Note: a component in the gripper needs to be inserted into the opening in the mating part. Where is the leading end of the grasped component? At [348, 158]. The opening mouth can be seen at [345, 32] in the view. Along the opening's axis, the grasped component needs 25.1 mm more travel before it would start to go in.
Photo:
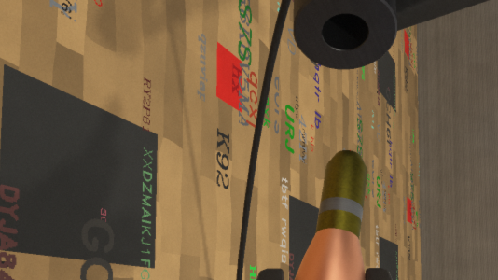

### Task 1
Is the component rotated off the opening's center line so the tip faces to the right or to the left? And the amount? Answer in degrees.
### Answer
8 degrees right
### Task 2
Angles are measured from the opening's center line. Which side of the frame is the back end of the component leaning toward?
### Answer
Left
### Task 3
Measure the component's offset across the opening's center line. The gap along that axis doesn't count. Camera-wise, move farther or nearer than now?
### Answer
Nearer
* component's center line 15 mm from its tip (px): [339, 224]
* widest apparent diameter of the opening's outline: 46 px
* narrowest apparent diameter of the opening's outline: 36 px
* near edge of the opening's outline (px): [344, 14]
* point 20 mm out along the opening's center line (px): [347, 111]
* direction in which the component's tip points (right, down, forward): [0.13, -0.91, 0.39]
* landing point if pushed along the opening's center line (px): [346, 62]
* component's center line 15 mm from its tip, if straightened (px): [350, 224]
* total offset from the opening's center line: 8.1 mm
